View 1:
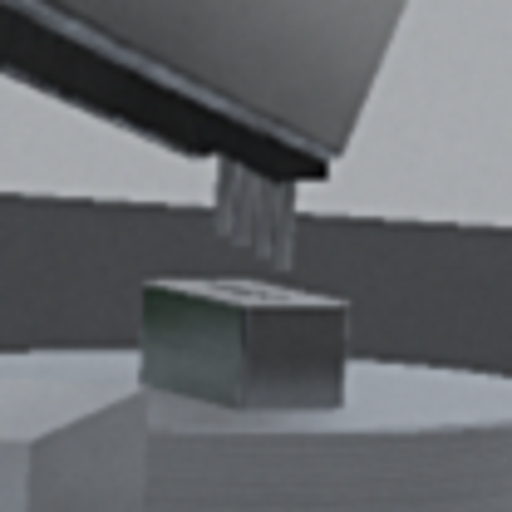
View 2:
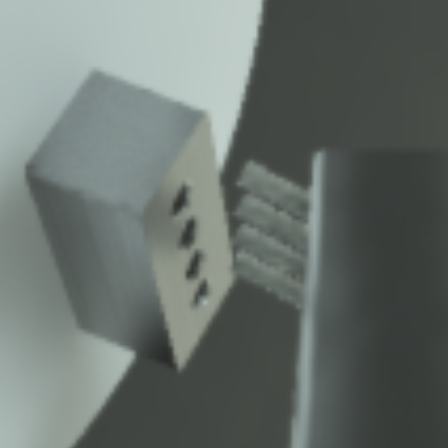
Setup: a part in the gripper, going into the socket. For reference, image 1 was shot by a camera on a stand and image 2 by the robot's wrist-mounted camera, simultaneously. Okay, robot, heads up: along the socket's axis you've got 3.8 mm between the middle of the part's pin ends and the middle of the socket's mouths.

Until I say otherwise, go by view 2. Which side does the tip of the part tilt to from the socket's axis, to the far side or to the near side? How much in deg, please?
6° to the near side

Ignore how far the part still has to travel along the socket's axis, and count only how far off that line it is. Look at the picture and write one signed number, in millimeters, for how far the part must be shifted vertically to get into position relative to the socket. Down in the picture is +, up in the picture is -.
+3.9 mm

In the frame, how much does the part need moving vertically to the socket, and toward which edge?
3.9 mm, toward the bottom edge

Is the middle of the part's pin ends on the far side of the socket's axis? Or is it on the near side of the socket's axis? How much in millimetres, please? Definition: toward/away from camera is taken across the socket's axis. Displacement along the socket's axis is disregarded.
2.9 mm to the near side

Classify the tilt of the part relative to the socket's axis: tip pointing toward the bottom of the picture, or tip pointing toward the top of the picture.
up

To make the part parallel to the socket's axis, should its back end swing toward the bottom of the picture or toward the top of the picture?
up

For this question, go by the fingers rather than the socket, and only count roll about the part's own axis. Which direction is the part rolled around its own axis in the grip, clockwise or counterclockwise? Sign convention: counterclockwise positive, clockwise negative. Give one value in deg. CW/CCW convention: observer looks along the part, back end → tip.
0
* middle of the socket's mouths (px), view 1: [246, 292]
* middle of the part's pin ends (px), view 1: [251, 250]
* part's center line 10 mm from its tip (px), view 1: [258, 150]
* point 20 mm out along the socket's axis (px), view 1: [258, 88]
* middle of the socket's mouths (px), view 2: [192, 250]
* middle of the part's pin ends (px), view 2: [240, 219]
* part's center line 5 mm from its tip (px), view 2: [293, 247]
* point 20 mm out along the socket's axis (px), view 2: [407, 336]
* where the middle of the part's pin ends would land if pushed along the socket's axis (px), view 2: [199, 202]
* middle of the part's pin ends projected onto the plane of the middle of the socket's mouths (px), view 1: [248, 288]
